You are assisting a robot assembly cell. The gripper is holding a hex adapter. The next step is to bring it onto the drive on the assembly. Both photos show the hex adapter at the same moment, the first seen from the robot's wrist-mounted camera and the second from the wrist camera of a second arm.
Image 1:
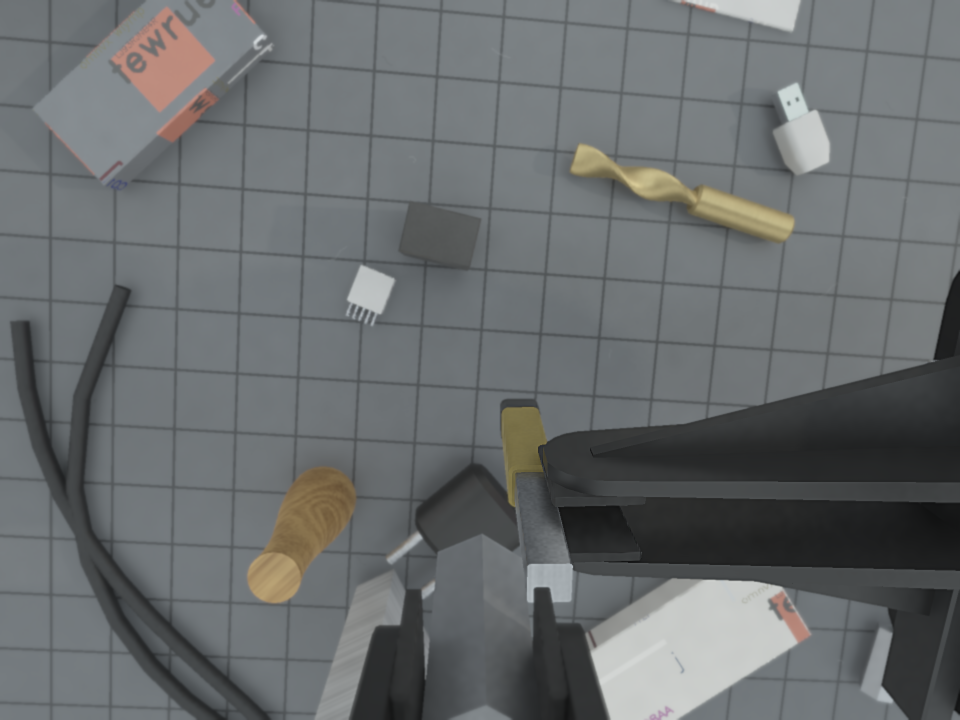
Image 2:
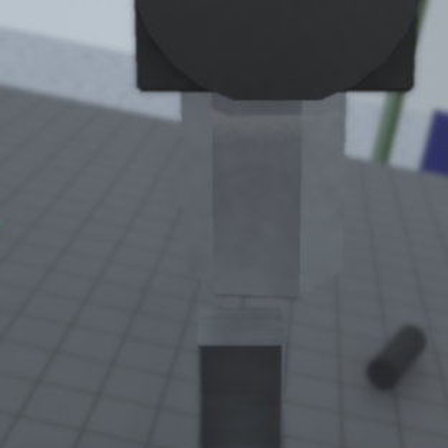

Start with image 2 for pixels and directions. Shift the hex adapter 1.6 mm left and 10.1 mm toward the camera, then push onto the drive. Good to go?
Not yet. Turn the hex adapter 5.6 degrees counterclockwise, as seen from its tail end. Then make that move, and slide it straight on.
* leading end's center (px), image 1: (477, 574)
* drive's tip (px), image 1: (549, 583)
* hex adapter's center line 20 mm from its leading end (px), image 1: (478, 687)
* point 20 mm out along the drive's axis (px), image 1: (570, 697)
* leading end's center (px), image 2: (261, 270)
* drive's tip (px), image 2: (241, 325)
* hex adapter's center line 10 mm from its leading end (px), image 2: (262, 156)
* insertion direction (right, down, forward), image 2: [0.00, 0.97, 0.23]
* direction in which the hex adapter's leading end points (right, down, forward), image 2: [0.00, 0.97, 0.23]
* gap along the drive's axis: 0.2 mm
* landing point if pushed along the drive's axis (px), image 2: (261, 272)
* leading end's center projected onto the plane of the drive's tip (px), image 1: (477, 573)
